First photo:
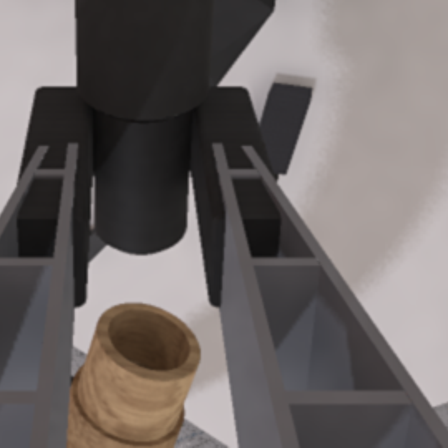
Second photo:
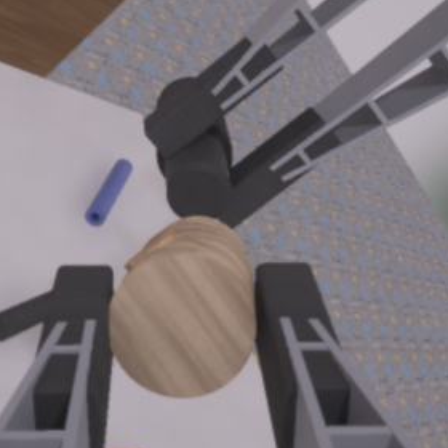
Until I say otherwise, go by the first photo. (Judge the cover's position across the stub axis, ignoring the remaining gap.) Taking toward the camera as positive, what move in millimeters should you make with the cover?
4 mm

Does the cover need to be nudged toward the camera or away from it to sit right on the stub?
Toward it

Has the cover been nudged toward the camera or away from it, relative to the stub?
Away from it

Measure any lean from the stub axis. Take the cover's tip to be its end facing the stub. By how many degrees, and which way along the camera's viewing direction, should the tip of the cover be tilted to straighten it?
5° toward the camera

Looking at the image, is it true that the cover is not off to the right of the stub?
No

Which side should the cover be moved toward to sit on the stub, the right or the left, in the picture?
left

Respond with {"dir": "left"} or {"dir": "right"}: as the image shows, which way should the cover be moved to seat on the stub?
{"dir": "left"}

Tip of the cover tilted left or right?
Right

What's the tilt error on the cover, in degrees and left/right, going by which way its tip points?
14° right

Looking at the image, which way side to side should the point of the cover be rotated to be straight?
Left
